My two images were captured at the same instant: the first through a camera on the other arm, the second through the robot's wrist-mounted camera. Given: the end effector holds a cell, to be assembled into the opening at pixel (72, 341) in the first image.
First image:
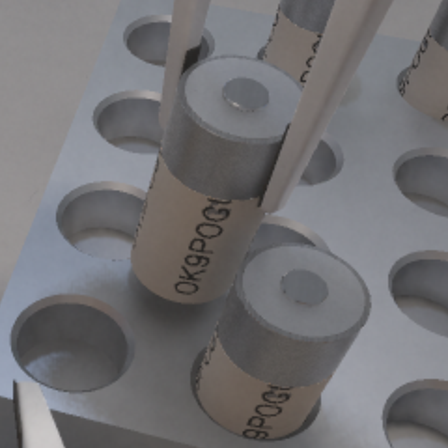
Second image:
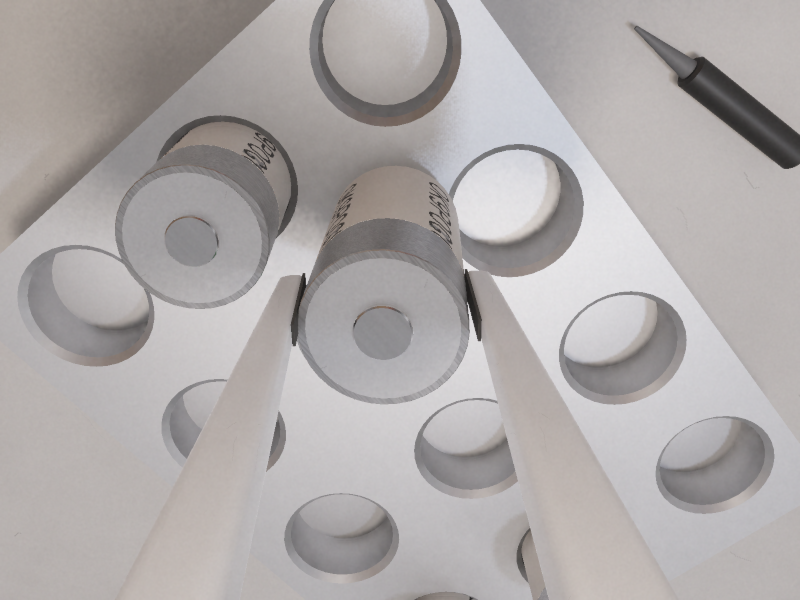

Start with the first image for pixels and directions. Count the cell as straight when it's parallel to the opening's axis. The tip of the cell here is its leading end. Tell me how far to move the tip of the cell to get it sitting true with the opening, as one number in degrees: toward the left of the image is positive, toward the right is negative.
-3°
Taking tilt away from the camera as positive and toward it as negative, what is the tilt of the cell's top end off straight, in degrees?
-2°
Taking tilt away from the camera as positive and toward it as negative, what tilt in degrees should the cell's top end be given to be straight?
+2°
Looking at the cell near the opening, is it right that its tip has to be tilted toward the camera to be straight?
Yes
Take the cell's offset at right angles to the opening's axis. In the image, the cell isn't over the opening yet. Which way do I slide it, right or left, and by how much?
Left, 27.1 mm
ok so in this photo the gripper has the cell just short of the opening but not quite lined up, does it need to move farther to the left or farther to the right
farther to the left
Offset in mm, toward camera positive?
-34.3 mm
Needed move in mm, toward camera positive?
34.3 mm
